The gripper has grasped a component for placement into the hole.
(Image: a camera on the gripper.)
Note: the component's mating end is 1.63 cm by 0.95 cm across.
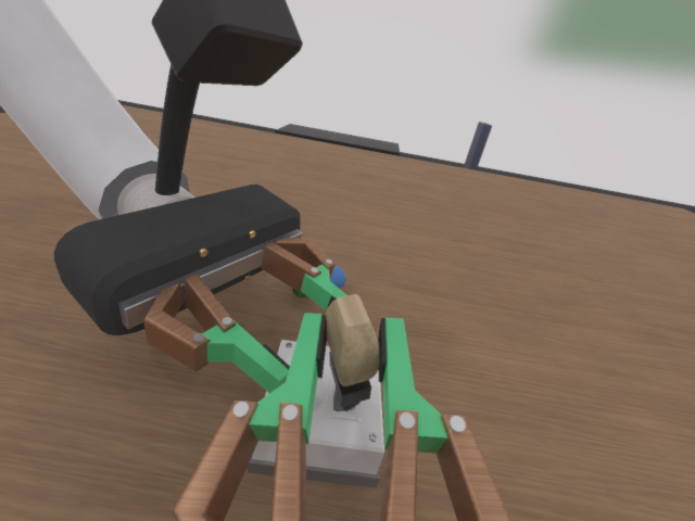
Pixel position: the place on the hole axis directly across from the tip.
(345, 393)

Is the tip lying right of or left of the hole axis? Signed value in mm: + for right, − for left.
1.7

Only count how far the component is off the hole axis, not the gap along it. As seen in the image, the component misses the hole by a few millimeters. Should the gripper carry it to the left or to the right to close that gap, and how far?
To the left, 1.7 mm

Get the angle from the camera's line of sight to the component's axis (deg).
23°

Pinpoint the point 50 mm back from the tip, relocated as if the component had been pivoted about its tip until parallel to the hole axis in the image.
(366, 320)

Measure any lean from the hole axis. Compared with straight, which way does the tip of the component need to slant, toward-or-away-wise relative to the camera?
Toward the camera

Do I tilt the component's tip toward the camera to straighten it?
Yes.

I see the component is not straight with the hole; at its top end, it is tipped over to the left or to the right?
It is tipped to the left.

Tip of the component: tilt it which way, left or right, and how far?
5° to the left

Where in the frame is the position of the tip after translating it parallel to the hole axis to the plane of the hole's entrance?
(347, 397)

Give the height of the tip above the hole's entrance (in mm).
2.9 mm

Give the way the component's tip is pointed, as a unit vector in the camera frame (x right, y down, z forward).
[-0.02, 0.72, 0.70]

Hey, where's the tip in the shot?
(348, 394)

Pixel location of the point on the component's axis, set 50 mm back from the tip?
(350, 342)

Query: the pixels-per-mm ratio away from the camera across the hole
1.6

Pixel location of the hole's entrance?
(344, 396)

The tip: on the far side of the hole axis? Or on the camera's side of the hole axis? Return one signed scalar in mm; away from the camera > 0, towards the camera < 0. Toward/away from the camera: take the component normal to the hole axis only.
-0.2

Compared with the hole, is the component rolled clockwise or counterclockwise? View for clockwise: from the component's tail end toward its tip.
Counterclockwise

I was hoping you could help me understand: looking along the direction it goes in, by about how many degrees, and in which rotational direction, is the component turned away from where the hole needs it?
20° counterclockwise
